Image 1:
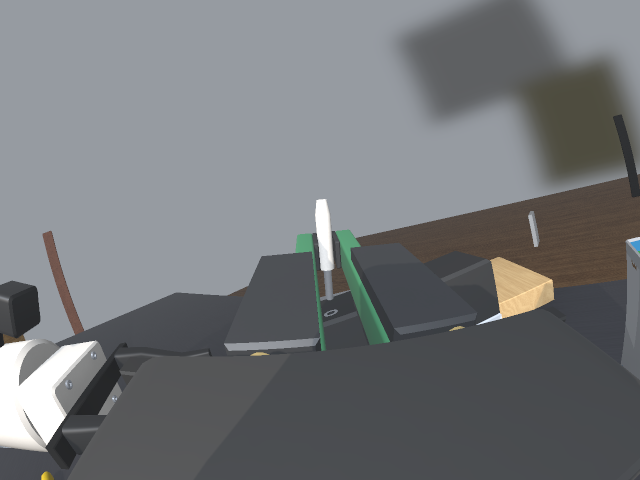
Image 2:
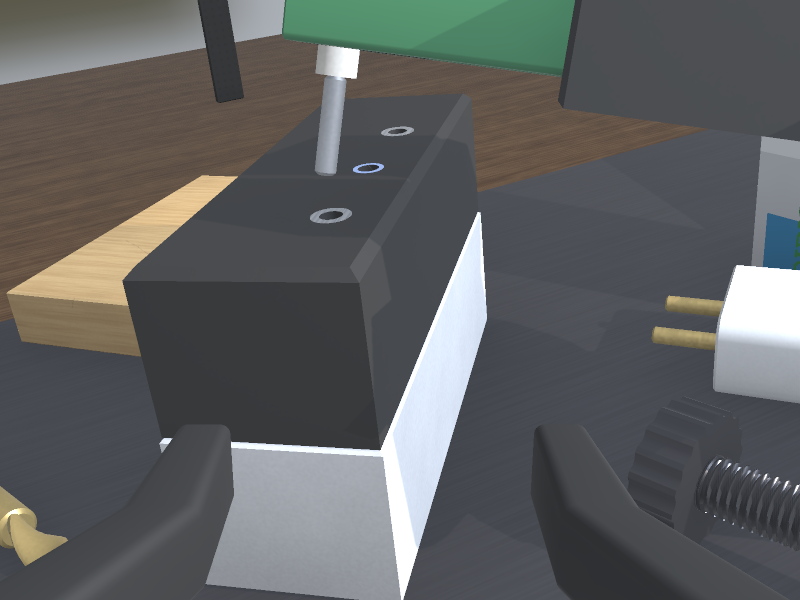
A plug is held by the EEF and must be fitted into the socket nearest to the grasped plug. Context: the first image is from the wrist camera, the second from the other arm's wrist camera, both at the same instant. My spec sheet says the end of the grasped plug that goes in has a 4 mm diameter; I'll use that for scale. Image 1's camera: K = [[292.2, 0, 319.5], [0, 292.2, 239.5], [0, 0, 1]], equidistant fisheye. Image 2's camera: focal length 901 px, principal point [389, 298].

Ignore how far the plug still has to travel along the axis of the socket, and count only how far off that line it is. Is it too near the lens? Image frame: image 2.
No
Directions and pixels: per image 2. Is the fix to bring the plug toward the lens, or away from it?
Toward the lens, 2.1 mm.
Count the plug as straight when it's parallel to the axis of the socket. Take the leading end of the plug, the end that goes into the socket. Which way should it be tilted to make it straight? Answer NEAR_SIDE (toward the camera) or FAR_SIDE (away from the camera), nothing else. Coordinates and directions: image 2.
FAR_SIDE
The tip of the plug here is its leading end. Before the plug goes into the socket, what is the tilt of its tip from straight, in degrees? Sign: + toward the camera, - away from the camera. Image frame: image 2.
+10°
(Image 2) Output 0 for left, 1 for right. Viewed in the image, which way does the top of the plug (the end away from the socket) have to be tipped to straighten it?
0
